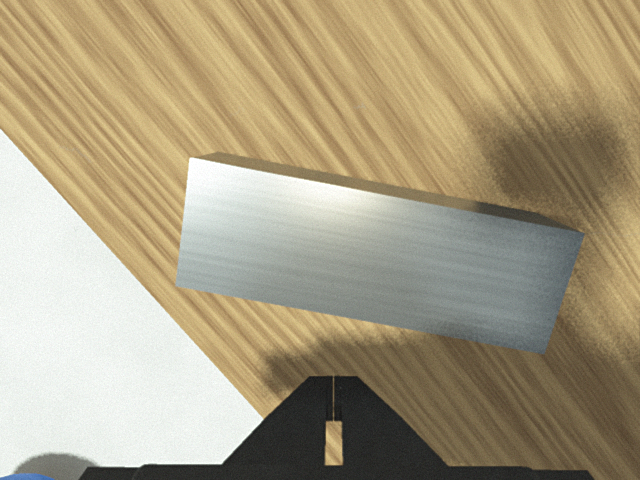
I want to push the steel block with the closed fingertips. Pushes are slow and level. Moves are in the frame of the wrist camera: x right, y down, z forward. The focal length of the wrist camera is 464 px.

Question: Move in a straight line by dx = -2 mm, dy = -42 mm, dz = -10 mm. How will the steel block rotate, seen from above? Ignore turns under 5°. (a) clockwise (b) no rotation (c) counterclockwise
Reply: a

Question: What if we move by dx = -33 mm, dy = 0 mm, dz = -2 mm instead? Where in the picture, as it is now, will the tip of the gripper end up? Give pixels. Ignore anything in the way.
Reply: (222, 385)
